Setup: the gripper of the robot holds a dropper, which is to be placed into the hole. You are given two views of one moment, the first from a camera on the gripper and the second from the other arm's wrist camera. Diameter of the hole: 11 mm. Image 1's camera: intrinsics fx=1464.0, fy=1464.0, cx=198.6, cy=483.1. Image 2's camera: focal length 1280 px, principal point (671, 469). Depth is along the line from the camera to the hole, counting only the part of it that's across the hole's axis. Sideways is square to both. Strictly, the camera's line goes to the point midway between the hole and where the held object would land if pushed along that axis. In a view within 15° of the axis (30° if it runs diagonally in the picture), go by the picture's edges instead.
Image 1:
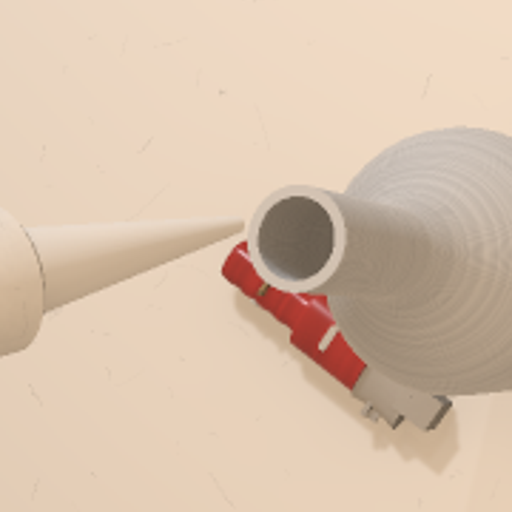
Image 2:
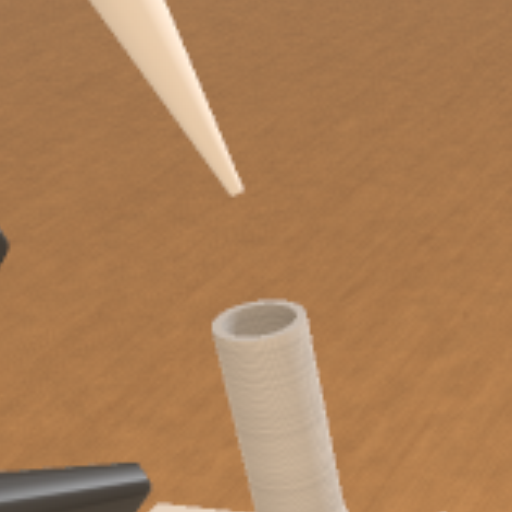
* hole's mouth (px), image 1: (295, 238)
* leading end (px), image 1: (238, 224)
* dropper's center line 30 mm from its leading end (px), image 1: (33, 270)
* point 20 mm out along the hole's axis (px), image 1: (227, 228)
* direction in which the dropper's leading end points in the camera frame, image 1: [0.74, -0.27, 0.62]
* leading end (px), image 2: (237, 193)
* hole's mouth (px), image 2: (259, 320)
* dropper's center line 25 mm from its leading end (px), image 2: (141, 22)
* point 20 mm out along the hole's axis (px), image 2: (231, 193)
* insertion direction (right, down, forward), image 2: [0.02, 0.84, 0.54]
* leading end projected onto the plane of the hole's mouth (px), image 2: (265, 323)
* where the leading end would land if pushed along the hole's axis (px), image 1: (307, 235)
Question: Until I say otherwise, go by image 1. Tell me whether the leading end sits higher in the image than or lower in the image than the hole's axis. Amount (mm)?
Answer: higher, 0.7 mm
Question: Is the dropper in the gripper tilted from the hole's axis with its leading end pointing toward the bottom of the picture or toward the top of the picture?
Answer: up
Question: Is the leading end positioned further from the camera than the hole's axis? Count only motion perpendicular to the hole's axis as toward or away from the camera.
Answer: no
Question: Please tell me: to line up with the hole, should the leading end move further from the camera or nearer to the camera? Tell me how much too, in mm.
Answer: further, 1.5 mm
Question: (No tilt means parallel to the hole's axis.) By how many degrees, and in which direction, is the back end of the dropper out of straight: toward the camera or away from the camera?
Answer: 19°, away from the camera
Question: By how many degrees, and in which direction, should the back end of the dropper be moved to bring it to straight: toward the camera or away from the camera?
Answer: 19°, toward the camera
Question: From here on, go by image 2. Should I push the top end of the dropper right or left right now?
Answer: Right
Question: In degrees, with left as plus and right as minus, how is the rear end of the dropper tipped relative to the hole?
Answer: +18°
